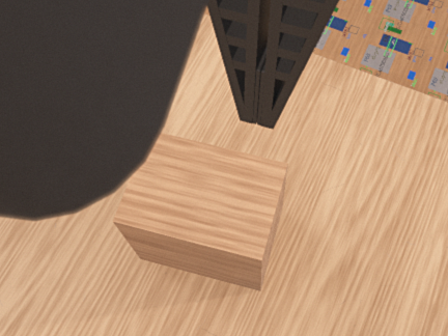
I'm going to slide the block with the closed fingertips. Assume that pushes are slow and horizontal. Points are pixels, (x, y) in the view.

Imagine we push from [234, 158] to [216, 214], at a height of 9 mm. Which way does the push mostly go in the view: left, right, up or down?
down

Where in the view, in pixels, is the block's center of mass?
[208, 214]

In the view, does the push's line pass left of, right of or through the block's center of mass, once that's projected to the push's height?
Through it

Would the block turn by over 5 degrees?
No
